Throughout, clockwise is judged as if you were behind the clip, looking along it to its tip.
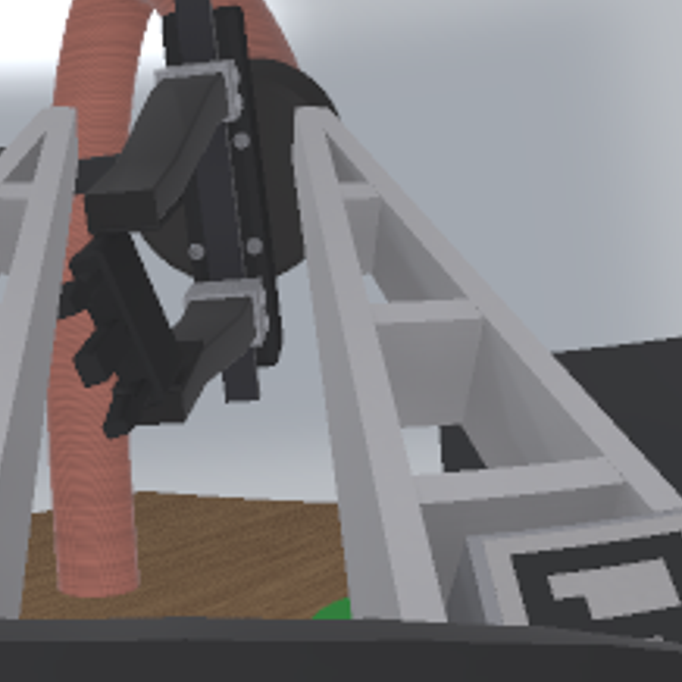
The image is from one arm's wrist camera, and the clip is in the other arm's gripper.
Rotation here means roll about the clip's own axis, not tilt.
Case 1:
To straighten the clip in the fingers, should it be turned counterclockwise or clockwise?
counterclockwise
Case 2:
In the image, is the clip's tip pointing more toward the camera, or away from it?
toward
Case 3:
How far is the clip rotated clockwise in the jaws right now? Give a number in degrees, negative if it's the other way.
15.3
